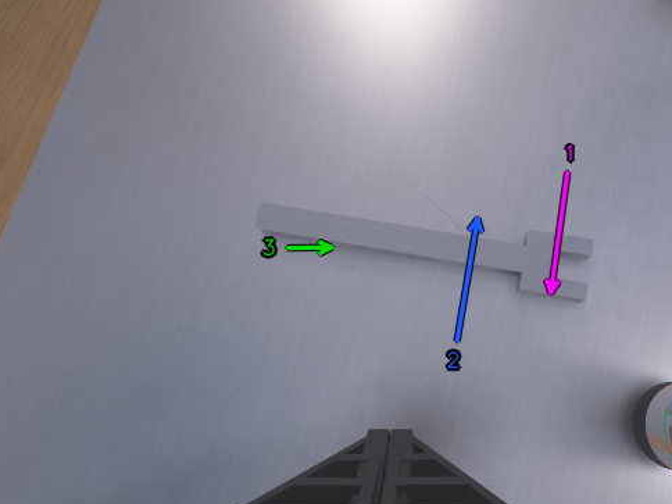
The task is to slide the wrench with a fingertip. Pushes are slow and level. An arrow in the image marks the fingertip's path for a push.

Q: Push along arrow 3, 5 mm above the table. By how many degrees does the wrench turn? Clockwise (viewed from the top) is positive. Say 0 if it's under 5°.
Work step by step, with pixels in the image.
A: The push goes from (288, 248) to (331, 247).
In the image, it goes mostly right.
The center of mass is at (435, 246).
The push's line passes through the center of mass.
Pushing right, through the center of mass, slides it with almost no turn.
Answer: 0
